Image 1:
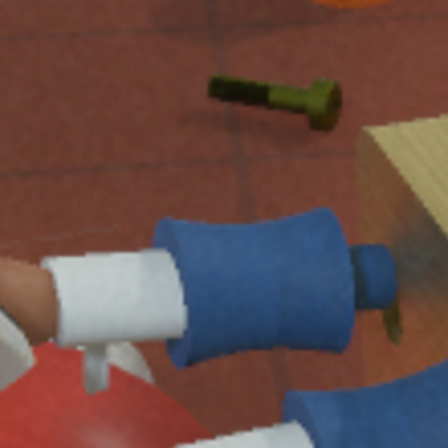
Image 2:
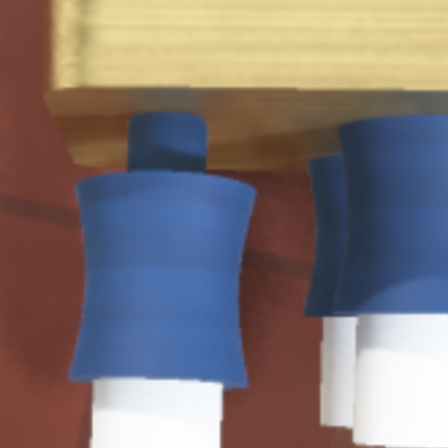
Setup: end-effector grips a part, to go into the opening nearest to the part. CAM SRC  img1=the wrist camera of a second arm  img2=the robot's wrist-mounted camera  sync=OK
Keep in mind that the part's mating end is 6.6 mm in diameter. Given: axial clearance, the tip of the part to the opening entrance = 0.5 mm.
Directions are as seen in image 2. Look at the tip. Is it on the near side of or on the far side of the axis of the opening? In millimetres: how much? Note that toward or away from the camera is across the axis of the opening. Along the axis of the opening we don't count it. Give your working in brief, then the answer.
Image 2: tip at (168, 121), opening at (163, 124)
Image 1: tip at (385, 276), opening at (390, 312)
Let g be the gap along the axis, d the offset away from image 2's camera, and s the offset to the right in image 2
s ≈ 0.4 mm
In image 2 it looks -0.2 mm out along the axis: 0.99 g + 0.15 d = -0.2
In image 1 it looks -3.6 mm across the axis (down is positive): 0.84 d + 0.55 s = -3.6
Solving: g = 0.5 mm, d = -4.5 mm
So: Near side, 4.5 mm
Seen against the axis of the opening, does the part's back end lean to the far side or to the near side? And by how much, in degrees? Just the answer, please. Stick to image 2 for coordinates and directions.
Near side, 6°
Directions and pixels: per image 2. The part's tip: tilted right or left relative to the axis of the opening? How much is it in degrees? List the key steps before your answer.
Tip at (168, 121)
20 mm back along its center line: (158, 364)
If it were straight, that would be at (163, 365)
The difference has a component of 4.7 px left
At about 11.96 px/mm, that's 4.7 / 11.96 = 0.4 mm
Its back end leans asin(0.4 / 20) = 1° that way, so its tip points right
So: Right, 1°
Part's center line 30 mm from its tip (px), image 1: (81, 301)
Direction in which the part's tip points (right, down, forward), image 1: [0.90, -0.12, 0.42]
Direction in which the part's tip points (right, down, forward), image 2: [0.04, -1.00, 0.00]
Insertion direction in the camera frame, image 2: [0.02, -0.99, -0.11]
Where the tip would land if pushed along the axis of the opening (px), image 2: (168, 115)
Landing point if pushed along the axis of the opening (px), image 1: (390, 275)
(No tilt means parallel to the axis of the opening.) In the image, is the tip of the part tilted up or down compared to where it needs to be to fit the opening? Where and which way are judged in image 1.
down
